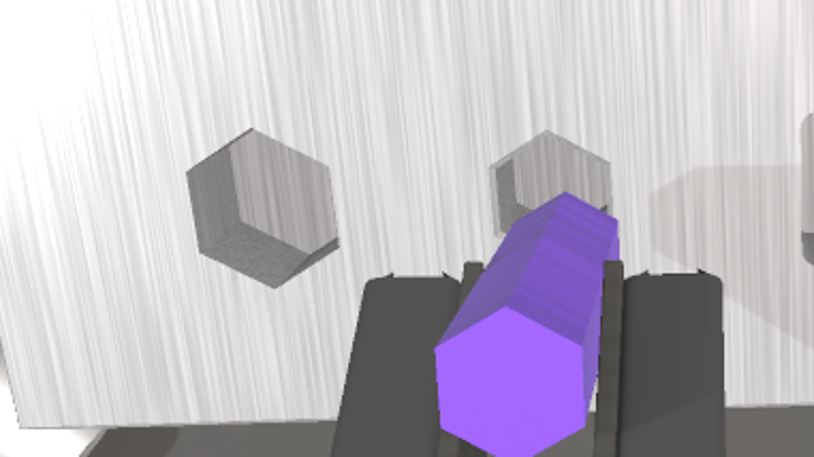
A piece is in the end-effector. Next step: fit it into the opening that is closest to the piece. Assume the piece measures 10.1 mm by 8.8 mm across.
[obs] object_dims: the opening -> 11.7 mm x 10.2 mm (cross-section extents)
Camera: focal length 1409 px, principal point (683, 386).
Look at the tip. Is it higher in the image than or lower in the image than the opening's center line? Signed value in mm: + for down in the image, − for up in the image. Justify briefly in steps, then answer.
Tip at (567, 250), opening at (551, 199)
Gap along the axis ≈ 11.6 mm
Pushed straight in, it lands at (579, 217)
Its miss has a component of 18.1 px down in the image
Scale that way ≈ 10.6 px/mm
Offset = 18.1 / 10.6 = 1.7 mm
=> 1.7
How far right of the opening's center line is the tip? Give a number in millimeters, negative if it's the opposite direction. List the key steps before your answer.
Tip at (567, 250), opening at (551, 199)
Gap along the axis ≈ 11.6 mm
Pushed straight in, it lands at (579, 217)
Its miss has a component of 27.0 px right
Scale that way ≈ 10.79 px/mm
Offset = 27.0 / 10.79 = 2.5 mm
=> 2.5
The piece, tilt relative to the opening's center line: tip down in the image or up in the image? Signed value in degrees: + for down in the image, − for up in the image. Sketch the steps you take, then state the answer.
Tip at (567, 250)
30 mm back along its center line: (524, 353)
If it were straight, that would be at (525, 368)
The difference has a component of 15.0 px up in the image
At about 14.53 px/mm, that's 15.0 / 14.53 = 1.0 mm
Its rear end leans asin(1.0 / 30) = 2° that way, so its tip points down in the image
=> 2
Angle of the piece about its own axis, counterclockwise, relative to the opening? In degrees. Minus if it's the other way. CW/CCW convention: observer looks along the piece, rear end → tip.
-1
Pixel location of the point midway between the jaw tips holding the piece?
(550, 304)
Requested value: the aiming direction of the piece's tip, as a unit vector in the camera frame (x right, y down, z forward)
[0.02, -0.32, 0.95]
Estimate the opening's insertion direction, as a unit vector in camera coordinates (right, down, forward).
[0.01, -0.35, 0.94]
